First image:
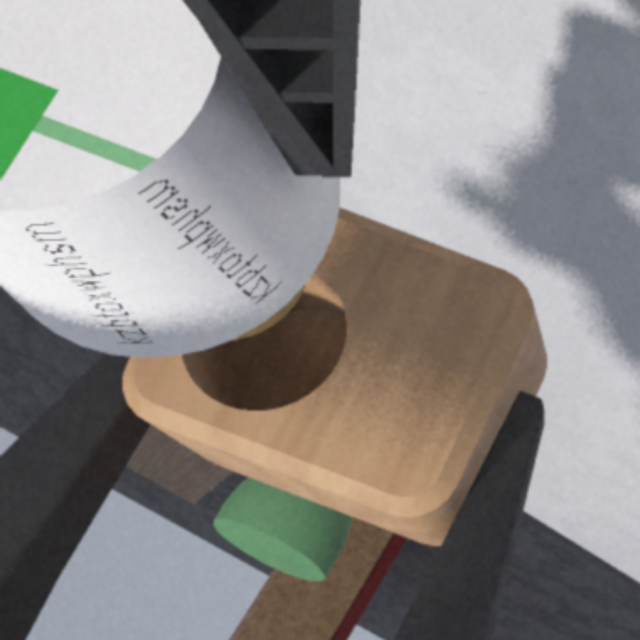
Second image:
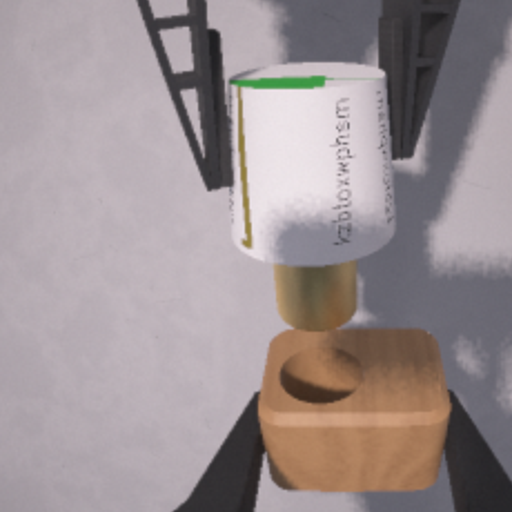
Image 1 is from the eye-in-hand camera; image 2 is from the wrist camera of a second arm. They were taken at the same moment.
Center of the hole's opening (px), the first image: (264, 333)
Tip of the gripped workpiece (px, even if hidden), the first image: (231, 269)
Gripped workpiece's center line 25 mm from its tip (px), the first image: (152, 179)
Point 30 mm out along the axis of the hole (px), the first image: (183, 248)
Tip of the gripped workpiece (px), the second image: (317, 308)
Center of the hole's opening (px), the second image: (321, 373)
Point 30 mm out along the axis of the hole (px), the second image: (315, 263)
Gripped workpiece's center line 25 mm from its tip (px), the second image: (312, 203)
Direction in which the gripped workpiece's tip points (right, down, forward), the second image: [0.01, 0.83, 0.56]
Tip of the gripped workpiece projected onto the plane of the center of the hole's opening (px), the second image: (320, 366)
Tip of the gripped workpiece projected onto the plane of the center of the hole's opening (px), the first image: (272, 315)
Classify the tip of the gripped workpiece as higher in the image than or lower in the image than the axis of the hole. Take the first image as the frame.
Higher
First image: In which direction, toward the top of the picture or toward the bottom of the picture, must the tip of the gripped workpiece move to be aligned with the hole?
Down
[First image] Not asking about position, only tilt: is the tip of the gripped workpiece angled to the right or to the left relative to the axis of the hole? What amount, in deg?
0°
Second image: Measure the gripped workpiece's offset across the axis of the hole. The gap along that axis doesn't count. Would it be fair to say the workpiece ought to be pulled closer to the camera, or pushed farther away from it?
pulled
